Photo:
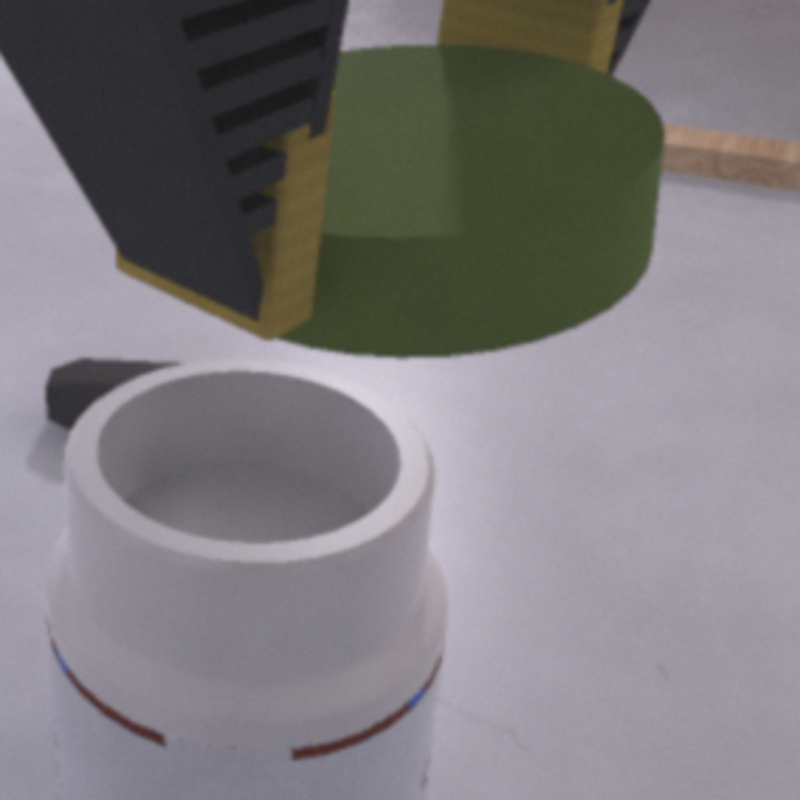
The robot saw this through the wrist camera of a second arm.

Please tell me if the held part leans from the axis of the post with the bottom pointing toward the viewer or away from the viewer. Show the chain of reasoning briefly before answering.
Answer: If it were straight, the held part would be seen about 66° from end-on
It's seen about 62° from end-on
Its rear end leans 66 - 62 = 4° toward the viewer, so its bottom points away from the viewer
=> away
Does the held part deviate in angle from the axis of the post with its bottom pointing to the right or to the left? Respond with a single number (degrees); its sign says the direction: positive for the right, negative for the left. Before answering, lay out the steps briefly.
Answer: Bottom at [403, 234]
10 mm back along its center line: [402, 146]
If it were straight, that would be at [410, 143]
The difference has a component of 8.3 px to the left
At about 10.2 px/mm, that's 8.3 / 10.2 = 0.8 mm
Its rear end leans asin(0.8 / 10) = 5° that way, so its bottom points to the right
=> +5
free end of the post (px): [246, 447]
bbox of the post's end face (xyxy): [71, 359, 427, 562]
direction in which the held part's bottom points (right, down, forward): [0.12, 0.87, 0.48]
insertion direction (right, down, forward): [0.03, 0.90, 0.44]
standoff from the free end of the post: 27.5 mm
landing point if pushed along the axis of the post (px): [384, 453]
